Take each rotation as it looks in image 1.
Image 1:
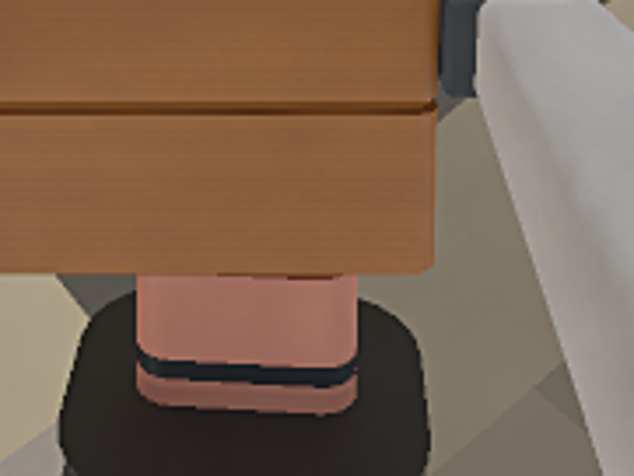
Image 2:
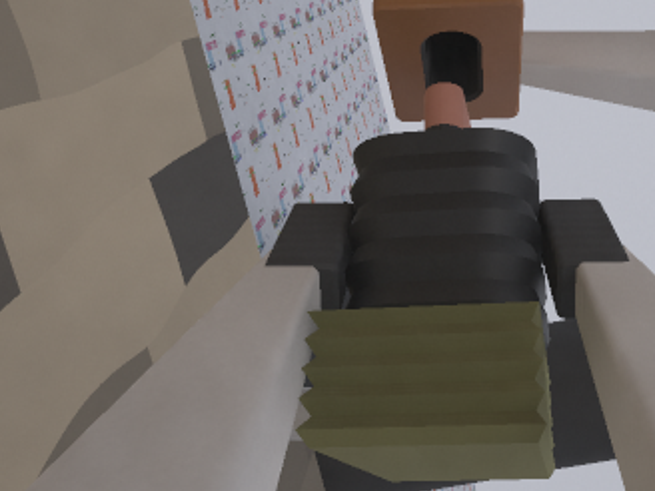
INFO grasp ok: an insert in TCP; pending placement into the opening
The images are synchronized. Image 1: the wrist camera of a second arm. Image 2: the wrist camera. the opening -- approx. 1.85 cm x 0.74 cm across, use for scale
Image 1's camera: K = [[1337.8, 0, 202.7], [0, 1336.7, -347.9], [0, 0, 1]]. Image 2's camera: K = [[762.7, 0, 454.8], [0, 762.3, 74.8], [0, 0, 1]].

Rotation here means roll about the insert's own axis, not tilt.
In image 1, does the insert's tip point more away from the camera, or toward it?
Toward
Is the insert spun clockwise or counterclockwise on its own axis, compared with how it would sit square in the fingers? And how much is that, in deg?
Clockwise, 8°
